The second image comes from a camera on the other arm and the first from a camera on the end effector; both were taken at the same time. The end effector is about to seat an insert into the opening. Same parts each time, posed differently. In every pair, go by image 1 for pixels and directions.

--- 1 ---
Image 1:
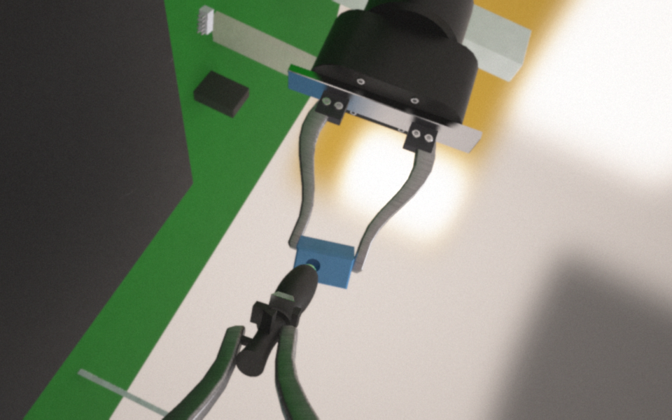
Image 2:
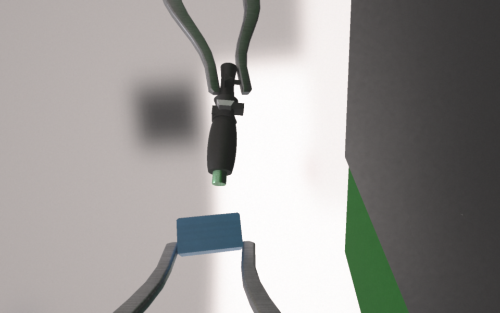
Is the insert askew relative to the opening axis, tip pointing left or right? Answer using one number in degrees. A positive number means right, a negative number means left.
9.5
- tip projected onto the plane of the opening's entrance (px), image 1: [312, 256]

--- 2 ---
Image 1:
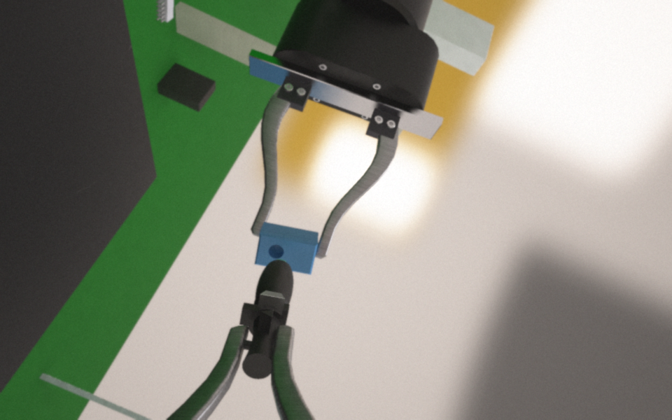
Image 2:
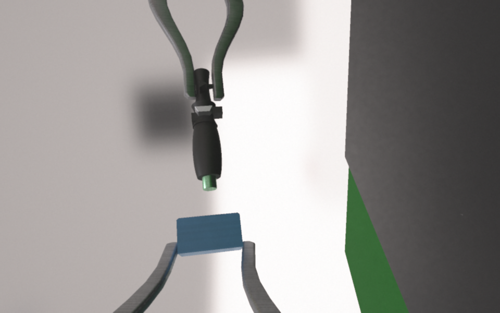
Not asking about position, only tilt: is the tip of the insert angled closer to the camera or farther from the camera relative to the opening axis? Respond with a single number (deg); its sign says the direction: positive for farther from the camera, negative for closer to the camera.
0.0
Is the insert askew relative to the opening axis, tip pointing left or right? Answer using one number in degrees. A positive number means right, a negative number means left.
0.0
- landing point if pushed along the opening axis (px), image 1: [282, 252]
